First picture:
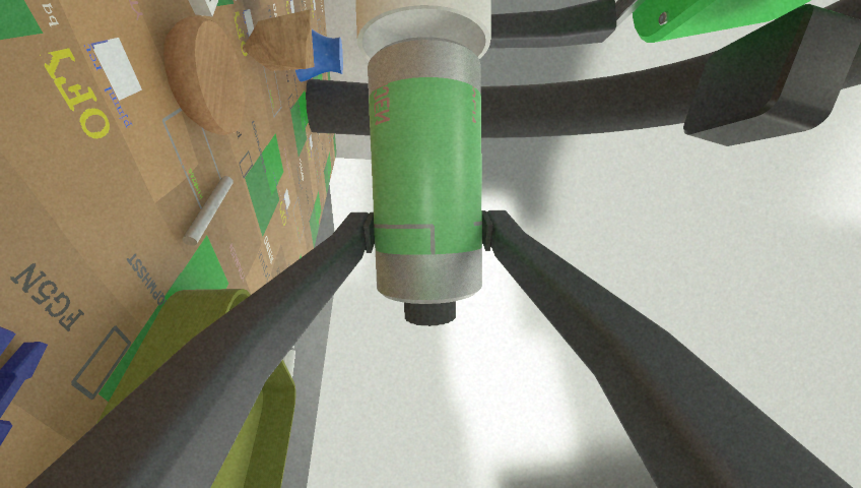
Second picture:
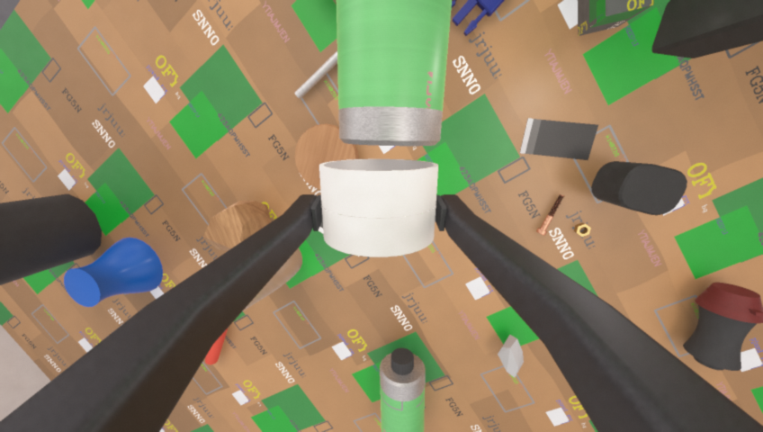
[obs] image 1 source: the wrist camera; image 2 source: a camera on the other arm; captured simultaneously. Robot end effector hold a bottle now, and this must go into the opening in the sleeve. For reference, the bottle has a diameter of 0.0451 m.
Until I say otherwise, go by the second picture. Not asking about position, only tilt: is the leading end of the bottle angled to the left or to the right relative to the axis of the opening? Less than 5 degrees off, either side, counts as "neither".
neither
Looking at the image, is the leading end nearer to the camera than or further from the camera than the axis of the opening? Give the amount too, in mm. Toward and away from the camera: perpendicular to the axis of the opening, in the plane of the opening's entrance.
0 mm
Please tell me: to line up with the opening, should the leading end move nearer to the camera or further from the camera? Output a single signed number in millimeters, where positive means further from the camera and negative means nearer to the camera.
0
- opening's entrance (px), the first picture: [424, 47]
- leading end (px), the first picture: [424, 65]
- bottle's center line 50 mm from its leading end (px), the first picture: [427, 191]
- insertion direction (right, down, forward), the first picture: [-0.01, -0.99, -0.12]
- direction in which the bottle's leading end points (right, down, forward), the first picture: [-0.03, -0.99, -0.10]
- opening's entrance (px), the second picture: [378, 163]
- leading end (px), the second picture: [389, 143]
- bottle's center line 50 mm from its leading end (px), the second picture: [393, 15]
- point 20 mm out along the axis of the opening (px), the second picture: [378, 118]
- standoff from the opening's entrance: 9 mm
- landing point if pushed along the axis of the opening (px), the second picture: [389, 163]
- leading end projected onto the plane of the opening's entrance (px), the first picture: [423, 41]
